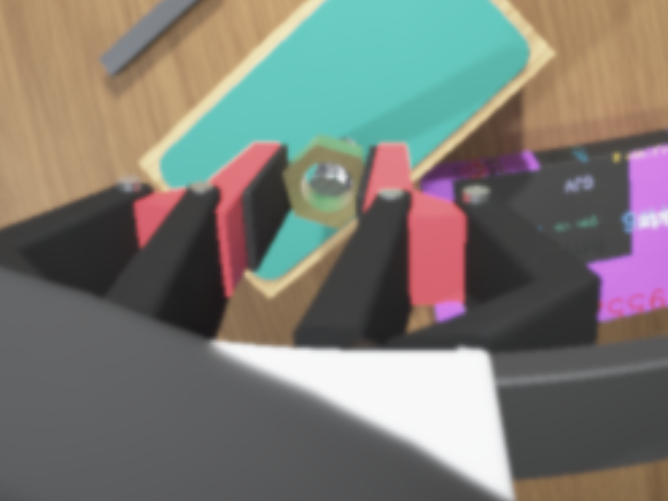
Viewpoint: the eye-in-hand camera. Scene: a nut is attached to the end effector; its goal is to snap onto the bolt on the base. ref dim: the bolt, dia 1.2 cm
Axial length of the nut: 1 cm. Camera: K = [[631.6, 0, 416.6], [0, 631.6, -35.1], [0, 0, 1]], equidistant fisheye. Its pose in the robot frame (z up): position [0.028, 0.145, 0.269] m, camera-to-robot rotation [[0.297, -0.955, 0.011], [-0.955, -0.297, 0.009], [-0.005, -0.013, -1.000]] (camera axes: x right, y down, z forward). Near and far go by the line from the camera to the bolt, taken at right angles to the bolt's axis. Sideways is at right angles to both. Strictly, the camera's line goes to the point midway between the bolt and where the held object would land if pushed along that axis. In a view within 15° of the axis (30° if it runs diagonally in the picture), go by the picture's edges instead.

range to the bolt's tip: 17.3 cm
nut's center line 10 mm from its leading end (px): [327, 187]
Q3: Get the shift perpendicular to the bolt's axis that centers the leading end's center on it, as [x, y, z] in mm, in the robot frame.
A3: [-9.0, -0.3, 0.0]
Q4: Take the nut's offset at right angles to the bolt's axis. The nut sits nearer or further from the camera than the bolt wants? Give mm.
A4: Nearer, 9 mm.
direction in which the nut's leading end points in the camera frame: [-0.07, 0.02, 1.00]
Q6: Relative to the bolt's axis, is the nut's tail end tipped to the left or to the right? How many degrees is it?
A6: 4° right
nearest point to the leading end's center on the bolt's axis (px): [322, 205]
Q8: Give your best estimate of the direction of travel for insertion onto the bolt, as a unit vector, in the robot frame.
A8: [0.00, 0.00, -1.00]
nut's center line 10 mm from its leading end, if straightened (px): [324, 187]
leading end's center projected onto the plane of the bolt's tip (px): [334, 164]
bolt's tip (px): [326, 195]
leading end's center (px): [330, 174]
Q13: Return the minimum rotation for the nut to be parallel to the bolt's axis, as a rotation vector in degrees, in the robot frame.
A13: [-4, -1, 0]
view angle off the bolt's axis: 22°
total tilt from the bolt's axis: 4°
